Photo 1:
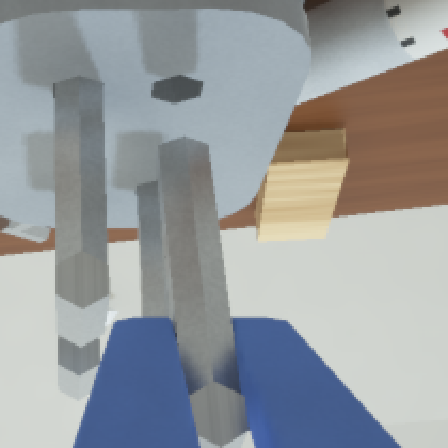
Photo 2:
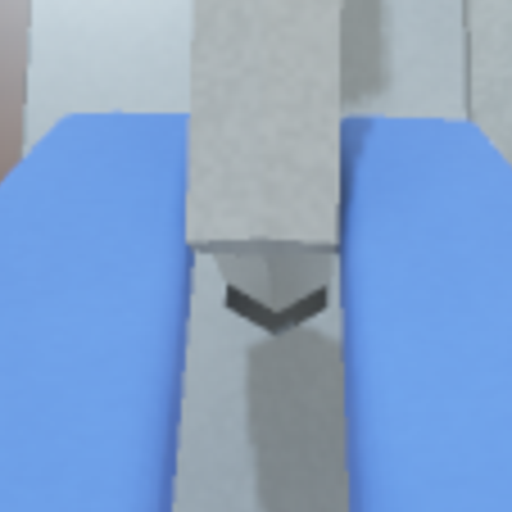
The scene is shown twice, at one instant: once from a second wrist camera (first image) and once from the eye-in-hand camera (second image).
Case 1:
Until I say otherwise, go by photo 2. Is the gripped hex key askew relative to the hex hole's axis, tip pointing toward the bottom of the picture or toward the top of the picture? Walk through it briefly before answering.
Tip at [278, 251]
30 mm back along its center line: [268, 189]
If it were straight, that would be at [281, 106]
The difference has a component of 81.7 px toward the bottom of the picture
At about 18.67 px/mm, that's 81.7 / 18.67 = 4.4 mm
Its back end leans asin(4.4 / 30) = 8° that way, so its tip points toward the top of the picture
Final answer: Up
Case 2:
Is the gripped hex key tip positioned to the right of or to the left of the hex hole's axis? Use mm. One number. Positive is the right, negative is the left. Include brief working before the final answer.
Tip at [278, 251], hex hole at [277, 277]
Gap along the axis ≈ 10.1 mm
Pushed straight in, it lands at [277, 287]
Its miss has a component of 0.4 px to the right
Scale that way ≈ 14.42 px/mm
Offset = 0.4 / 14.42 = 0.0 mm
Final answer: 0.0
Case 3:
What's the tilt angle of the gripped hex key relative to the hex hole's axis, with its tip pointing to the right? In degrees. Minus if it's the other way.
+1
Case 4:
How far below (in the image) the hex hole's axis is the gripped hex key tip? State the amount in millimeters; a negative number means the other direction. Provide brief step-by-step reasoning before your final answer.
Tip at [278, 251], hex hole at [277, 277]
Gap along the axis ≈ 10.1 mm
Pushed straight in, it lands at [277, 287]
Its miss has a component of 10.0 px toward the bottom of the picture
Scale that way ≈ 14.19 px/mm
Offset = 10.0 / 14.19 = 0.7 mm
Final answer: +0.7
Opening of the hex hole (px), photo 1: [176, 89]
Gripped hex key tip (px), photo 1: [181, 150]
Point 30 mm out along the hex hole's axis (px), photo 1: [189, 287]
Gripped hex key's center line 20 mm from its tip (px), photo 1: [195, 277]
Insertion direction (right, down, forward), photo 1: [-0.01, -0.92, 0.40]
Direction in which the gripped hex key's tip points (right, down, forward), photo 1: [-0.02, -0.85, 0.53]
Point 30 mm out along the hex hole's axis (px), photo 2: [280, 150]
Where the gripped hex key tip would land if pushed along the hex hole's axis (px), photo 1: [177, 87]
